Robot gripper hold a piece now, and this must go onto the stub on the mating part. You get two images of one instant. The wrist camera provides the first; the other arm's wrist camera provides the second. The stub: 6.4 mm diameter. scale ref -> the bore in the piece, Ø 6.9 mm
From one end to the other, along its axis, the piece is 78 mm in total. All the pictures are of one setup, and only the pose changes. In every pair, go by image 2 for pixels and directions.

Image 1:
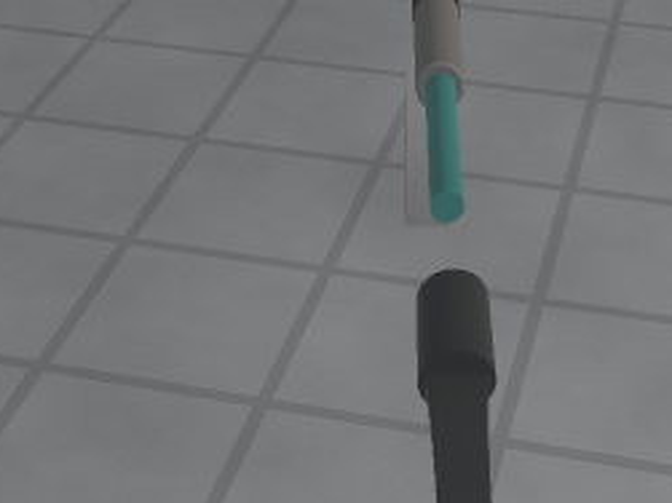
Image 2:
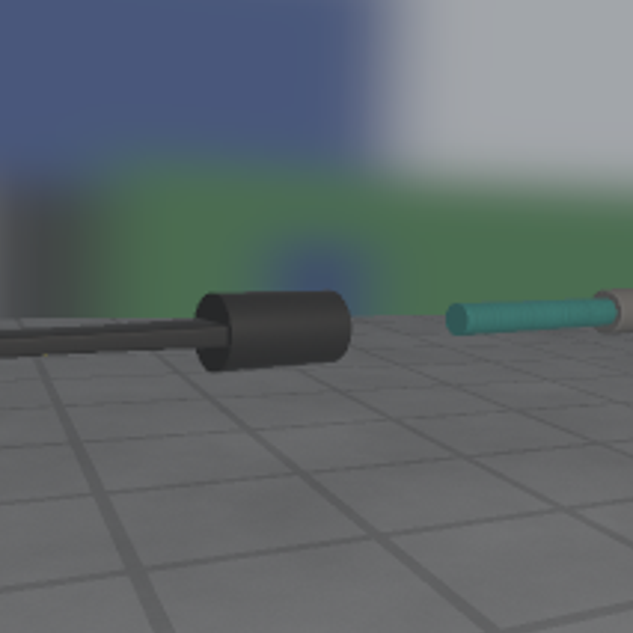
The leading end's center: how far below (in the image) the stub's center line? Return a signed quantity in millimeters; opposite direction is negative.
0.0

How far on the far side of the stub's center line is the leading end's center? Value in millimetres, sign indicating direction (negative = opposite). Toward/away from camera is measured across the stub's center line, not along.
0.0
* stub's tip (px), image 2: (456, 319)
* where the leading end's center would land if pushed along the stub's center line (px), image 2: (456, 319)
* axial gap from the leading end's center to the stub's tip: 28.9 mm

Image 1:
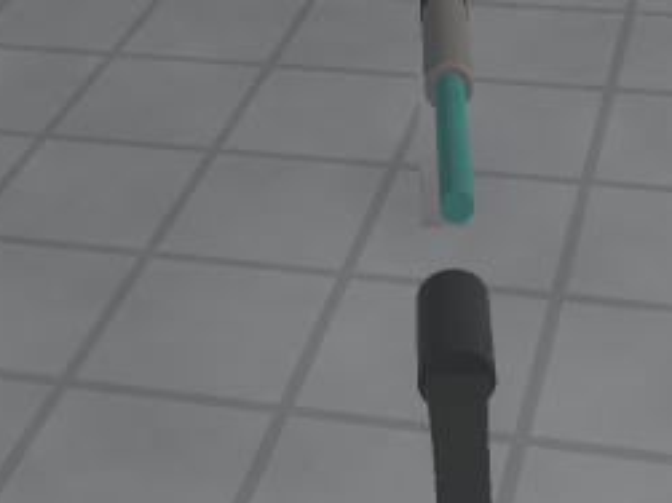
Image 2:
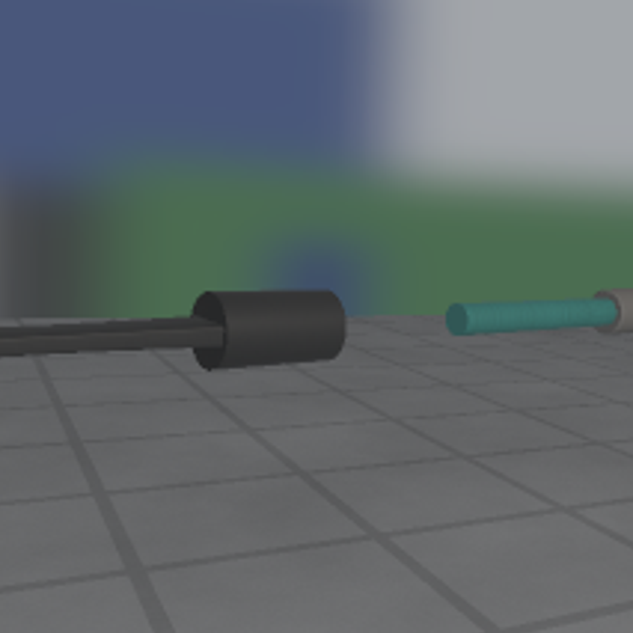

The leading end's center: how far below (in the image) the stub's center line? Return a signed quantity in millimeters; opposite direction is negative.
-0.3

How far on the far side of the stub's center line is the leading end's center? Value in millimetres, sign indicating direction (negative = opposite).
1.8
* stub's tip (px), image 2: (456, 319)
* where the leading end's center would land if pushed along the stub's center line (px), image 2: (450, 318)
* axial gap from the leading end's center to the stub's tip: 28.6 mm

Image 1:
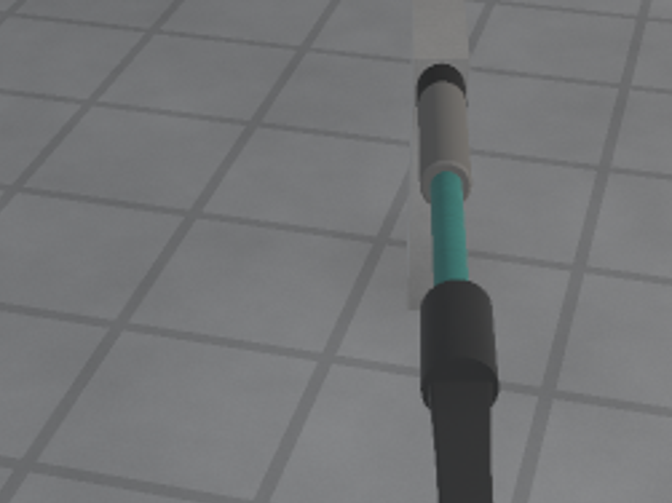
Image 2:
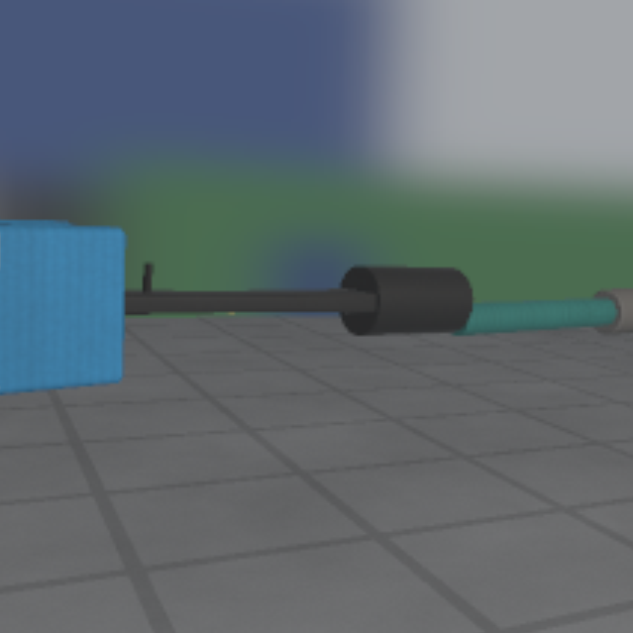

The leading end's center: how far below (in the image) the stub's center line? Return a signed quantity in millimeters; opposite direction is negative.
-3.8

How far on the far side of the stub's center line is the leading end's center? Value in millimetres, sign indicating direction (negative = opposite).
-0.8
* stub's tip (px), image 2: (456, 319)
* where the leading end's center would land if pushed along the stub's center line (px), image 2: (458, 299)
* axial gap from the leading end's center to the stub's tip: 1.6 mm
